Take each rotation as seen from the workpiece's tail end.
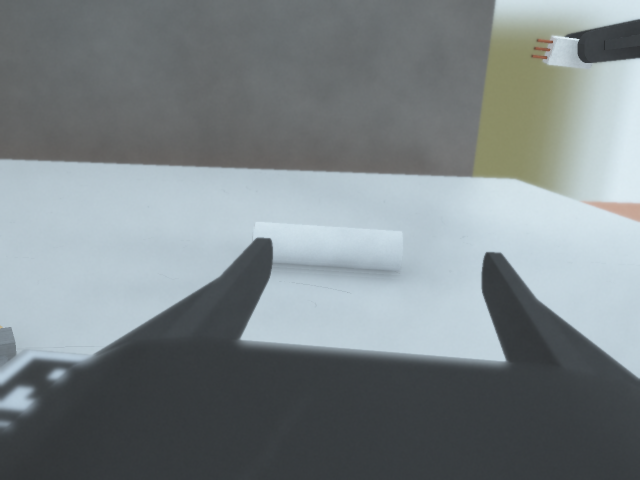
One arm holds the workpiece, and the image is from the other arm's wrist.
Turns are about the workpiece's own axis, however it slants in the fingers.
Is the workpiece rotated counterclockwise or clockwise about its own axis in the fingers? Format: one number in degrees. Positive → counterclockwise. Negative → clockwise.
+18
